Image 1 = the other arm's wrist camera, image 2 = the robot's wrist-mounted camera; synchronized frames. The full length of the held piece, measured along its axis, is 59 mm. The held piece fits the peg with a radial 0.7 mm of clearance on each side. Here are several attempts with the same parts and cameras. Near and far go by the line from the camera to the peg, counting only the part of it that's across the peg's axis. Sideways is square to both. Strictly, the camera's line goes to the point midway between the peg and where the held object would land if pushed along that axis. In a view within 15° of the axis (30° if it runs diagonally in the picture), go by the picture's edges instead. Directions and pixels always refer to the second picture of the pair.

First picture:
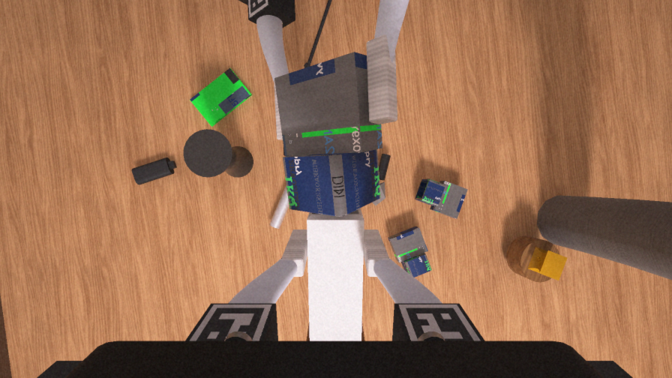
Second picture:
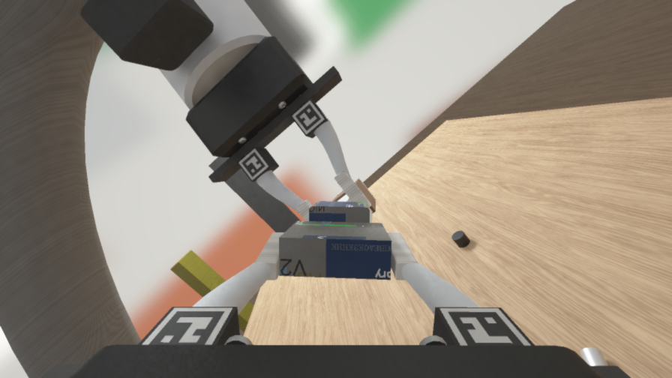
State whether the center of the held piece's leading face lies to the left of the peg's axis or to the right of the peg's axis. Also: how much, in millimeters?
Left, 1.9 mm
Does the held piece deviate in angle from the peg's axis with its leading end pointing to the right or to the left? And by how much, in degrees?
Left, 3°
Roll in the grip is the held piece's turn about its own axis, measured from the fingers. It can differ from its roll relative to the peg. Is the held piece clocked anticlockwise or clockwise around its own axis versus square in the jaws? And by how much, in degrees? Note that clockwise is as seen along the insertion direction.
Clockwise, 1°
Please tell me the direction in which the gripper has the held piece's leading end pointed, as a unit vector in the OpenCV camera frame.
[0.06, -0.07, 1.00]

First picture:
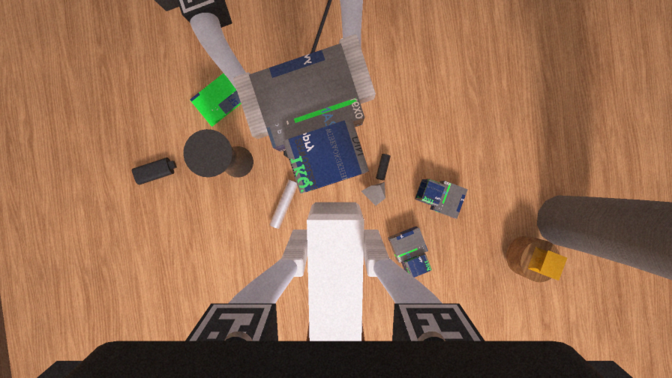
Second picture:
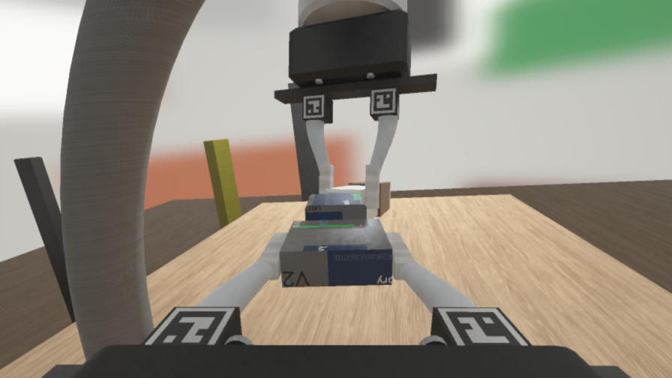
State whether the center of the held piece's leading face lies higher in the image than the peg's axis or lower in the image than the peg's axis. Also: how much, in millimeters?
Lower, 4.5 mm
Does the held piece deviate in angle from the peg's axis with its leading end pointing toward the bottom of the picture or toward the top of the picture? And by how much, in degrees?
Up, 17°
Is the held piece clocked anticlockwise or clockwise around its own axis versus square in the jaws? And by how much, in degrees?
Anticlockwise, 2°
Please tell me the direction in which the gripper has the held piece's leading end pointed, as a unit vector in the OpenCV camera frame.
[0.00, -0.23, 0.97]

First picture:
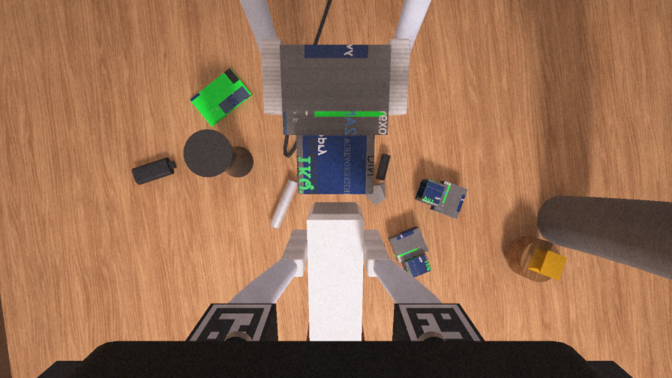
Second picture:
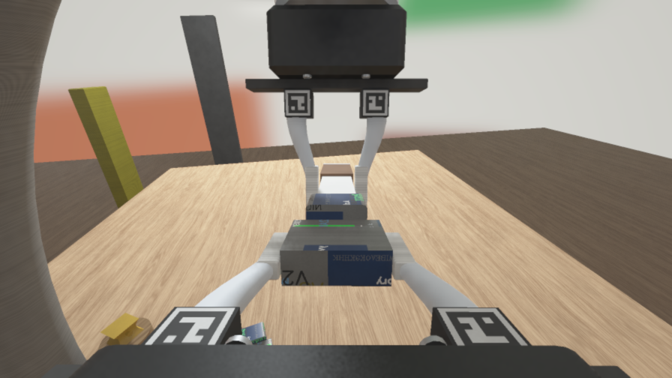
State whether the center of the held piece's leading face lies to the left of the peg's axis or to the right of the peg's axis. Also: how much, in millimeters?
0.0 mm
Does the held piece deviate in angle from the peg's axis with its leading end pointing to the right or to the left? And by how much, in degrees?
0°
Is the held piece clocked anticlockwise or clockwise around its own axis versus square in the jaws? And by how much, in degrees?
0°
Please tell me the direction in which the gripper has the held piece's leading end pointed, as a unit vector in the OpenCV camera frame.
[0.00, -0.23, 0.97]

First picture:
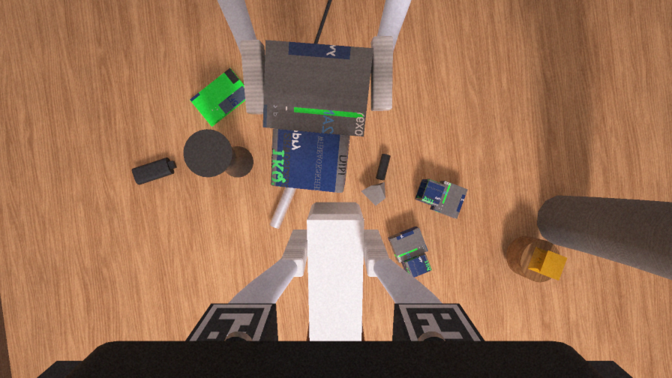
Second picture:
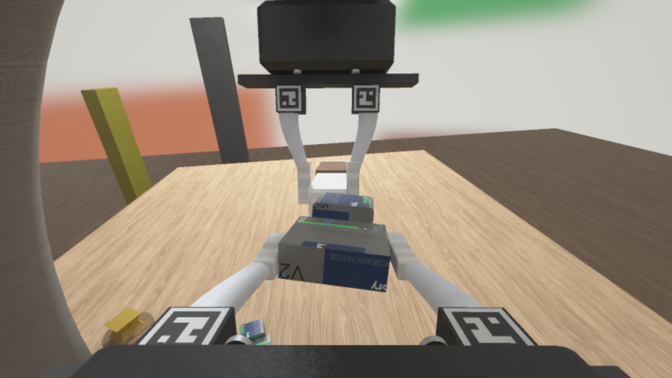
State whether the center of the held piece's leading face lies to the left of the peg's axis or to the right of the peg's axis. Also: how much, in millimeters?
Right, 11.6 mm
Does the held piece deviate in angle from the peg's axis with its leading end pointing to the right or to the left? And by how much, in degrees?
Right, 5°
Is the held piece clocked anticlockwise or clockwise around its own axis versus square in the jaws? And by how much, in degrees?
Clockwise, 4°
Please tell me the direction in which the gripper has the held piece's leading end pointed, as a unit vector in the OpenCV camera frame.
[0.12, -0.21, 0.97]

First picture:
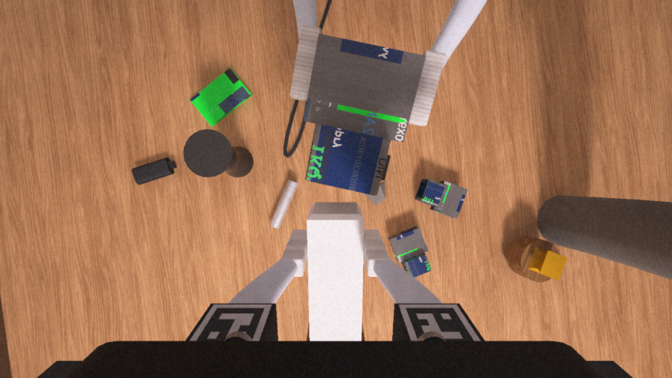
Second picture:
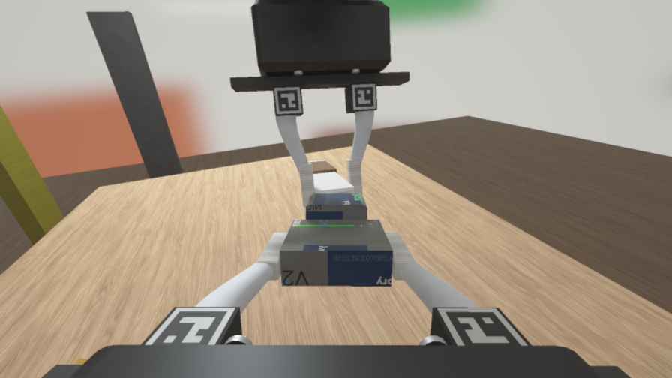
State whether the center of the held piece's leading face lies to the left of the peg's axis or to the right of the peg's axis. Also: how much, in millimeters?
Left, 3.0 mm
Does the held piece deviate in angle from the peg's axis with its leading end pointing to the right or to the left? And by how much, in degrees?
Right, 12°
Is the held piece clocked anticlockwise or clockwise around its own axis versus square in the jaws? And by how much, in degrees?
0°
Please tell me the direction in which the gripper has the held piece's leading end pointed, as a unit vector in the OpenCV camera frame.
[0.00, -0.23, 0.97]
